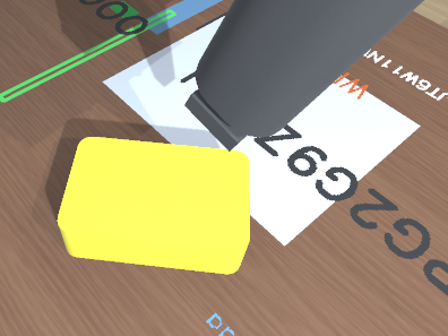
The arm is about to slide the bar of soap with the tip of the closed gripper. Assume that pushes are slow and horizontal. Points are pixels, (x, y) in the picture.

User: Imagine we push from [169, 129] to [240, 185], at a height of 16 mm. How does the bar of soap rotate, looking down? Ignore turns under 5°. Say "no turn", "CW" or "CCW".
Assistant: CW
